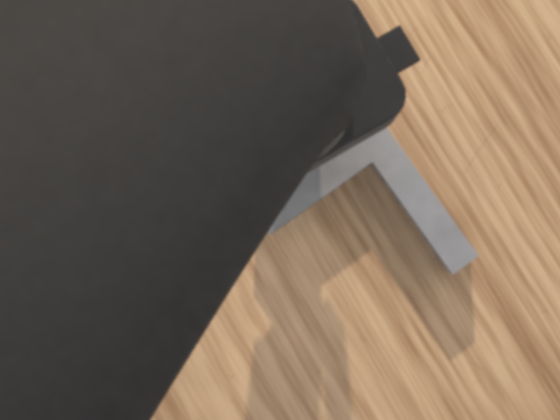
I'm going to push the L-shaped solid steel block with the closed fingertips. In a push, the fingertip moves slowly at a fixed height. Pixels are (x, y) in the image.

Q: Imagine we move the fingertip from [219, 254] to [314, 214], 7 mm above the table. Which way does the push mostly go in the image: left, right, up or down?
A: right

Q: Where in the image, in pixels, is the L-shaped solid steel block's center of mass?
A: [370, 191]

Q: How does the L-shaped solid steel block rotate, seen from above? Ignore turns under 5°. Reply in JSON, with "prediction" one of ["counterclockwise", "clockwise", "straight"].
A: {"prediction": "straight"}
